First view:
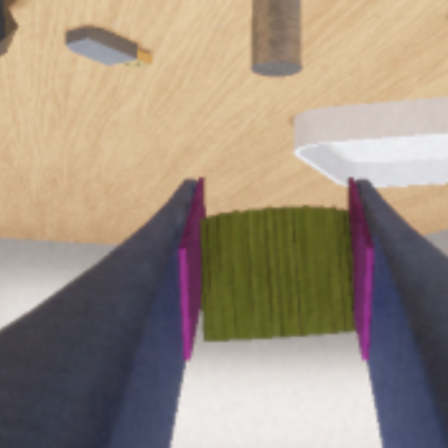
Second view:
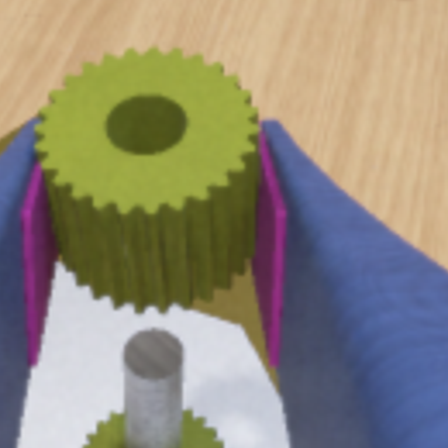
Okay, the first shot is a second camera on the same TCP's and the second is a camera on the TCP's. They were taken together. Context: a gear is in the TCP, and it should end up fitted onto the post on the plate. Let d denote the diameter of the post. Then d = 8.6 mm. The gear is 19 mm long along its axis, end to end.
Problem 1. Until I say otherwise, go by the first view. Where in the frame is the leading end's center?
(273, 218)
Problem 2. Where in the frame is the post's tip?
(276, 69)
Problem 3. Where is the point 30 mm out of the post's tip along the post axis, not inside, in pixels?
(276, 249)
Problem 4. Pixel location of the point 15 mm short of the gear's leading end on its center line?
(279, 309)
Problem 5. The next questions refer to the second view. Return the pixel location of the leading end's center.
(158, 230)
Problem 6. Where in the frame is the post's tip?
(153, 353)
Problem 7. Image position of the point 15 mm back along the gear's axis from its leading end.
(149, 150)
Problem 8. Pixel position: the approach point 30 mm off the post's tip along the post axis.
(153, 221)
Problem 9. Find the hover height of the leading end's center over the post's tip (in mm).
24.6 mm
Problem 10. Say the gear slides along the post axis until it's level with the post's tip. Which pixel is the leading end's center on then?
(157, 337)
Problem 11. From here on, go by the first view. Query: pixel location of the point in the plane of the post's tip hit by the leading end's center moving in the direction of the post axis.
(273, 74)
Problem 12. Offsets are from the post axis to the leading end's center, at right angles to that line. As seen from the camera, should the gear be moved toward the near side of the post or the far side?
near
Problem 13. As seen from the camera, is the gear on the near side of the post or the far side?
far
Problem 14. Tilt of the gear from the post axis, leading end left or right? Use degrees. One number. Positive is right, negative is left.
-4
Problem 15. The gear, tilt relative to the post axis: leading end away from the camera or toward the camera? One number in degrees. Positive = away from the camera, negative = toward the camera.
1
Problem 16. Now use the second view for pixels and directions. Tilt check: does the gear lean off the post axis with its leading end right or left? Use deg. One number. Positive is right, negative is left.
4
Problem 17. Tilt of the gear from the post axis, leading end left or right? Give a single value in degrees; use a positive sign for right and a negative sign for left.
4
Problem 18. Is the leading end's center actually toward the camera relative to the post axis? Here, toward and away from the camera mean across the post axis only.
no
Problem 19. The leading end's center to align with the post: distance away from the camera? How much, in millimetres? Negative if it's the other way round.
-2.8
